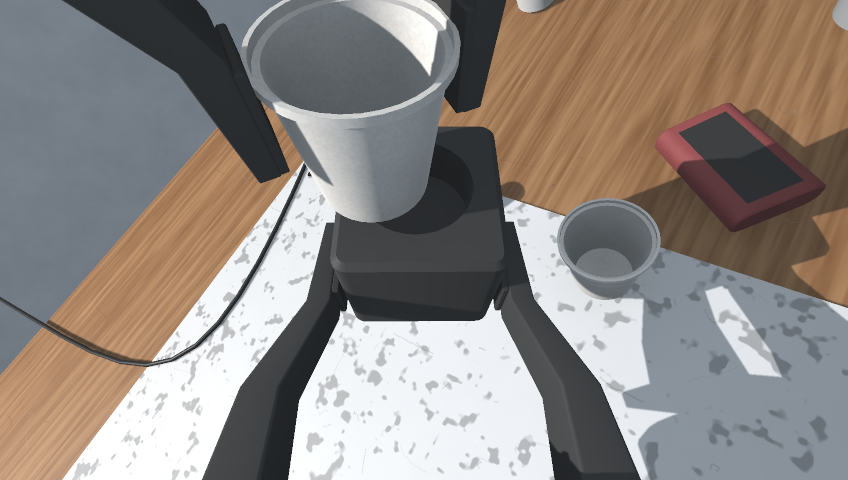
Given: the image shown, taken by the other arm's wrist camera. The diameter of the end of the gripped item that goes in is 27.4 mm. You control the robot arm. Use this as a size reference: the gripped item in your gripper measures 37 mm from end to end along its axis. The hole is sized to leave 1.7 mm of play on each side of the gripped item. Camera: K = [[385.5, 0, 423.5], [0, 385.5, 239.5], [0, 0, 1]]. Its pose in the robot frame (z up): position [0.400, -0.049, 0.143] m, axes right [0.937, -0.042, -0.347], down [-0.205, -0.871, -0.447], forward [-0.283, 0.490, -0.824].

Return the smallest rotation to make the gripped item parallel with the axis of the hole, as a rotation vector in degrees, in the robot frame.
[0, 0, 0]
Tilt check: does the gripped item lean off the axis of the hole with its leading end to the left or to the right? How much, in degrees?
0°
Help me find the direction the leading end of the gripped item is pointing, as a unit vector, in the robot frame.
[-0.35, 0.00, -0.94]
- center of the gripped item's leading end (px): (374,177)
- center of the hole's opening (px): (415,184)
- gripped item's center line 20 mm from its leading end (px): (364,117)
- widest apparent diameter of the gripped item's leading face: 106 px
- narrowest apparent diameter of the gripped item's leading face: 83 px
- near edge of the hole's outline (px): (421,234)
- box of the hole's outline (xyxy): [357, 141, 473, 233]
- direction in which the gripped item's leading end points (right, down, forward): [-0.01, 0.49, 0.87]
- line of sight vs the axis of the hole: 38°
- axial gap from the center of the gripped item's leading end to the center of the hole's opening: 3.2 mm
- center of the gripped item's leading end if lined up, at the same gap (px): (415,176)
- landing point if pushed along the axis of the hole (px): (376,185)
